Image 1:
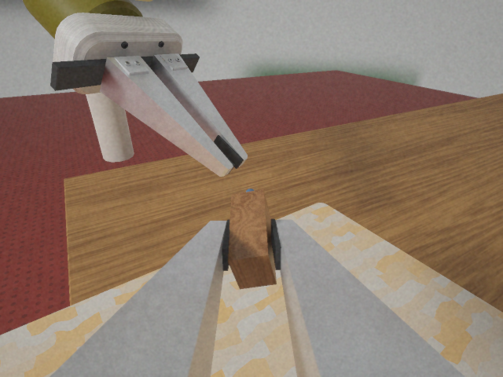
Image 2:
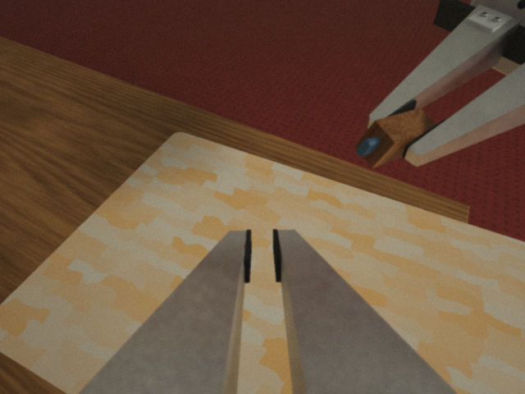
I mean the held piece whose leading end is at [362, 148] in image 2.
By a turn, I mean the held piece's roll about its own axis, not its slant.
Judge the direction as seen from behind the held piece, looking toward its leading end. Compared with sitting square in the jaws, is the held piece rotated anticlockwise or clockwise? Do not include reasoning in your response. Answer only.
anticlockwise

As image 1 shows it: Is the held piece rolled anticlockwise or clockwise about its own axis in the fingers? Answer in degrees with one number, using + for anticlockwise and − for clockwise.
11.6

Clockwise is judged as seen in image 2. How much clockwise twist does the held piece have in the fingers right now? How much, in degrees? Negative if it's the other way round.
11.6
